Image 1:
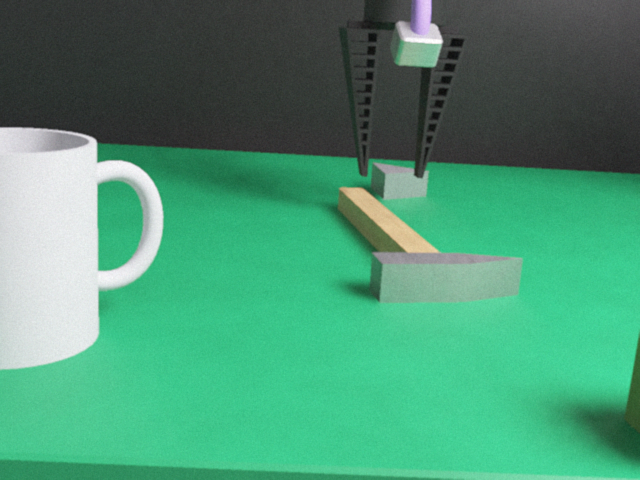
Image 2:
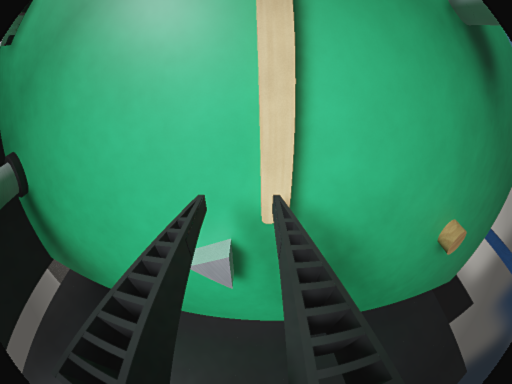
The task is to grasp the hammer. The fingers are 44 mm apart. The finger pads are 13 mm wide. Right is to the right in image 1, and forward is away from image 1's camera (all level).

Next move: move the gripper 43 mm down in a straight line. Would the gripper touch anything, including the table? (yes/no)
yes
